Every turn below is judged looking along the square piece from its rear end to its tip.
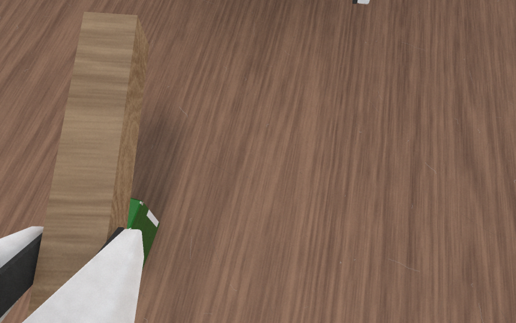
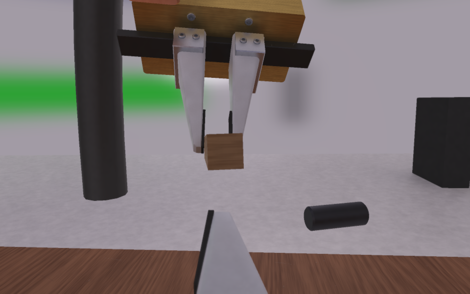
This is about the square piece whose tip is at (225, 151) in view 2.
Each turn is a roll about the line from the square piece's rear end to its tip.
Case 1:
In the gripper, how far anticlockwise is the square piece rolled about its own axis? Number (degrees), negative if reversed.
-4
